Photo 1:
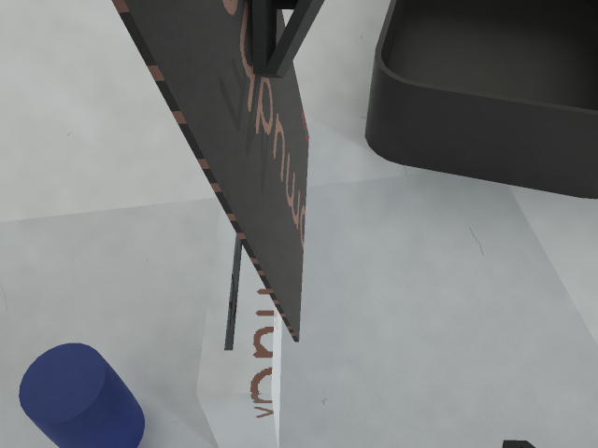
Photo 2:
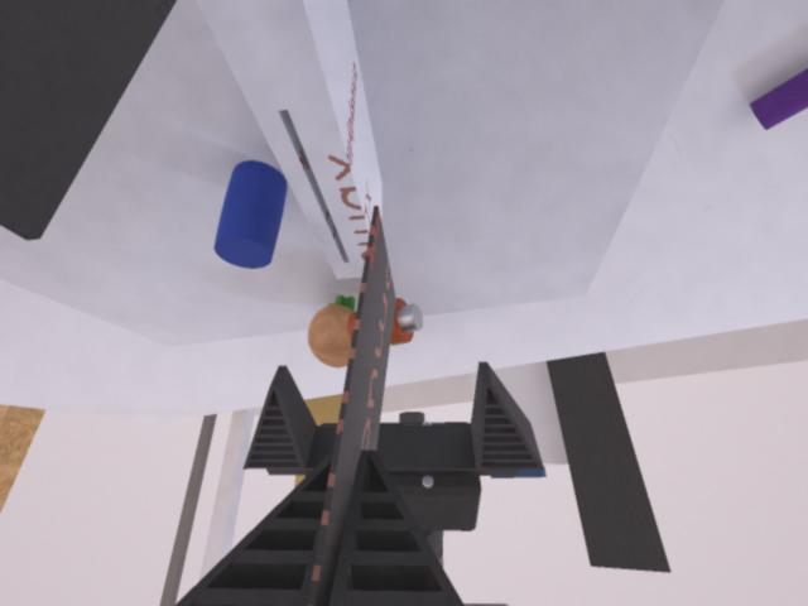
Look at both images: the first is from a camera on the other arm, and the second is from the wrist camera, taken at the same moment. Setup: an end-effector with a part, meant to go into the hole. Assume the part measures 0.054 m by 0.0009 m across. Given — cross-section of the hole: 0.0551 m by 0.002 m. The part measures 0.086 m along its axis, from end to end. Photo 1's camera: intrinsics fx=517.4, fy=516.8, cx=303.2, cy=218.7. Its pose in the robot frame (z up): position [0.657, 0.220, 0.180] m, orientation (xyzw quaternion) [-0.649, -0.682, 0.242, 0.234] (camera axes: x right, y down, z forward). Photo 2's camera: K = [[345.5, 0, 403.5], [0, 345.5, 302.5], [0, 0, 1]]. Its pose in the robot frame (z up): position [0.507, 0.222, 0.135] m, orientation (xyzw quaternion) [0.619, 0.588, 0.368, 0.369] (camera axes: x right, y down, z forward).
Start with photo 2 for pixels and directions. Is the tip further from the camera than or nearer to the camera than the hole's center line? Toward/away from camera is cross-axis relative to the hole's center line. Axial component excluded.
Further
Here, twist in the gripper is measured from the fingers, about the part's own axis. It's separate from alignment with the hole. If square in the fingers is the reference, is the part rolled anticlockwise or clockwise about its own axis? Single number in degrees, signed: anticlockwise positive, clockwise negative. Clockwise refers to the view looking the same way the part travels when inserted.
1
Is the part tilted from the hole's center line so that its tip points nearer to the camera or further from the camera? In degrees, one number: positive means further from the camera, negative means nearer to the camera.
-11
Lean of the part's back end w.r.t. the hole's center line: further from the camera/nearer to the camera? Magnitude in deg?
Further, 11°
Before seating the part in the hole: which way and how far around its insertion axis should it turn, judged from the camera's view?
counterclockwise 3°
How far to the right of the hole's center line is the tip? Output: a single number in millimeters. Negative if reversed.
17.9
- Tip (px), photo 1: [302, 228]
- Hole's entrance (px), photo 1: [237, 252]
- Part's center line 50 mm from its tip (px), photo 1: [253, 65]
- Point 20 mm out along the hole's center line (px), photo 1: [229, 203]
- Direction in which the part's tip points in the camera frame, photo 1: [0.15, 0.50, 0.85]
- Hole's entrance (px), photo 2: [323, 206]
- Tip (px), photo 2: [388, 265]
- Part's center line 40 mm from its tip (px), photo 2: [365, 428]
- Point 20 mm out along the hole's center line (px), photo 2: [316, 268]
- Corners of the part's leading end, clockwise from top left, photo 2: [374, 209], [379, 209], [395, 297], [393, 297]
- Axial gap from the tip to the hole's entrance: 17.0 mm
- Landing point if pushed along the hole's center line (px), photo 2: [388, 214]
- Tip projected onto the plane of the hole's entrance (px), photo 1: [302, 269]
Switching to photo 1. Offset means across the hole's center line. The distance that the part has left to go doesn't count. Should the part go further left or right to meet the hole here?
left
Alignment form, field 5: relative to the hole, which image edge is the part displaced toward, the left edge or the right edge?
Right edge
